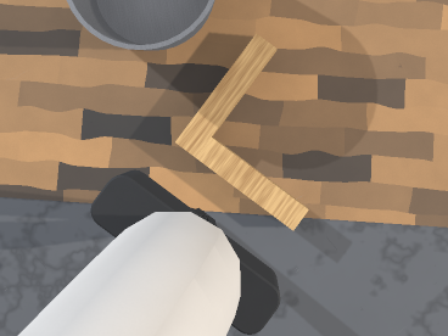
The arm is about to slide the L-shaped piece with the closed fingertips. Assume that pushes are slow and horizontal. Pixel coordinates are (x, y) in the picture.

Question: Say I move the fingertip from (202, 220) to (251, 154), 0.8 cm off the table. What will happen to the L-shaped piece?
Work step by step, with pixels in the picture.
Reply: In the picture, it goes mostly up.
The center of mass is at (238, 136).
The push's line passes right of the center of mass.
Pushing up, right of the center of mass, turns it counterclockwise.
Answer: It slides, and turns counterclockwise by about 10° (seen from above).
